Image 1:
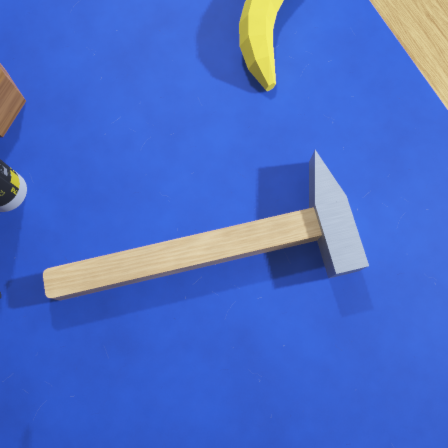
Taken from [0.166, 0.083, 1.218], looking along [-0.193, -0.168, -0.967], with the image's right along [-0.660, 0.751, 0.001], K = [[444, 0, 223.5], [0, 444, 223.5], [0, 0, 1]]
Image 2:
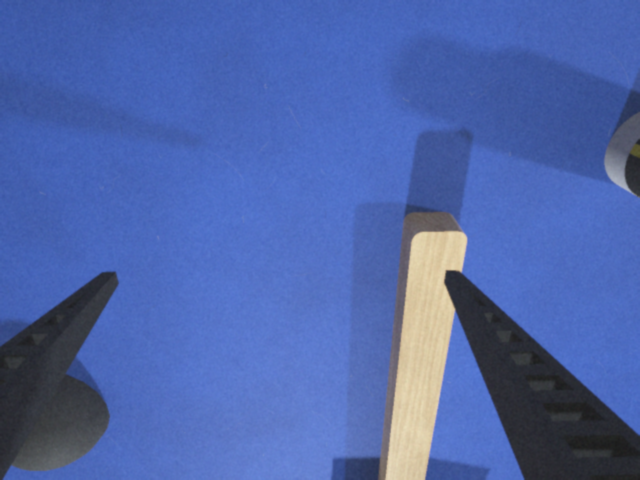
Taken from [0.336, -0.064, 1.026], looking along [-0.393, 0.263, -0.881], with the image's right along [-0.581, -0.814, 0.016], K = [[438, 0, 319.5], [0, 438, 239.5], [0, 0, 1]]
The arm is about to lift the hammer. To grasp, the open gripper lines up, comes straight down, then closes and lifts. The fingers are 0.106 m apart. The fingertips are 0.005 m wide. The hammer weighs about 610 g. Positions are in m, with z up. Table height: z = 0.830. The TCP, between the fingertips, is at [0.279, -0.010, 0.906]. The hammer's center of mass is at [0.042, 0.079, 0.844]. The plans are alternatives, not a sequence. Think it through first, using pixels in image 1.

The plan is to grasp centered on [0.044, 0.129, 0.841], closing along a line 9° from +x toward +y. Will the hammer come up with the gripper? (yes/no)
Open fingertips: [327, 320] and [386, 217]
Their height above the table: 0.011 m
Way in: clear.
The fingers overlap it by 0.017 m from their tips.
They meet a corner or a slope.
That's too steep for friction to hold.
Answer: no

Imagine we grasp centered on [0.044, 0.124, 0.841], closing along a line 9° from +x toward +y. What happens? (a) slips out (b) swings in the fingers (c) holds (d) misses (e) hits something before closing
Open fingertips: [322, 317] and [381, 214]
Their height above the table: 0.011 m
Way in: clear.
The fingers overlap it by 0.017 m from their tips.
They meet a corner or a slope.
That's too steep for friction to hold.
Answer: a
